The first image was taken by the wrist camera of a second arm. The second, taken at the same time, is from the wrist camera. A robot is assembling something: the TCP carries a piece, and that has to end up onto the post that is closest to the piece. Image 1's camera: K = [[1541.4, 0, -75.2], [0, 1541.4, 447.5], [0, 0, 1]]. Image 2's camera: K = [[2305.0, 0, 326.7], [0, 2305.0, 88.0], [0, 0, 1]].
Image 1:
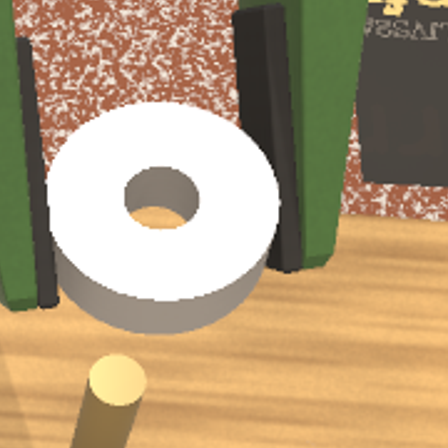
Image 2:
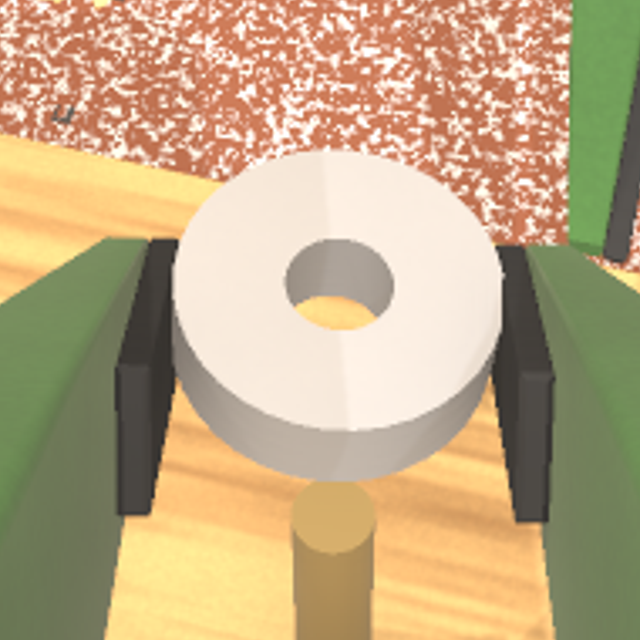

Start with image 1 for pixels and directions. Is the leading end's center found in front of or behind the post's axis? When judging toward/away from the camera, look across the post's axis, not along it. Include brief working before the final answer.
Image 1: leading end at (154, 237), post at (117, 379)
Image 2: leading end at (331, 340), post at (333, 515)
Let g be the gap along the axis, d the offset away from image 1's camera, and s the offset to the right in image 1
s ≈ -0.6 mm
In image 1 it looks 16.3 mm out along the axis: 0.48 g + 0.88 d = 16.3
In image 2 it looks 13.3 mm out along the axis: 0.46 g - 0.78 d + 0.42 s = 13.3
Solving: g = 31.6 mm, d = 1.3 mm
Answer: behind
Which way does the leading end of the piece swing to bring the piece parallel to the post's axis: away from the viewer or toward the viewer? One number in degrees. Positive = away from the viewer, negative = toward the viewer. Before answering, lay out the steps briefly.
Leading end at (154, 237)
10 mm back along its center line: (163, 187)
If it were straight, that would be at (169, 186)
The difference has a component of 2.9 px toward the viewer
At about 7.8 px/mm, that's 2.9 / 7.8 = 0.4 mm
Its back end leans asin(0.4 / 10) = 2° that way, so its leading end points away from the viewer
Answer: -2
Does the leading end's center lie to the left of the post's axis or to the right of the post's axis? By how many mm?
0.6 mm left
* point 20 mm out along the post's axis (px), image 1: (141, 301)
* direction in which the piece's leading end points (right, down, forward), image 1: [0.05, 0.41, 0.91]
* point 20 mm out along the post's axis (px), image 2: (333, 401)
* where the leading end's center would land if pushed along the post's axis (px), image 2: (332, 528)
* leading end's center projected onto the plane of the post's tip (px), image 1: (115, 370)
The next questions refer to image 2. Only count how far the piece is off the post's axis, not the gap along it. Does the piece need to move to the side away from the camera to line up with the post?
Yes
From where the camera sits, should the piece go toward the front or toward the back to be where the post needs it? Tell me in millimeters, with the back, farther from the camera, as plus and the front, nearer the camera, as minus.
+1.3 mm
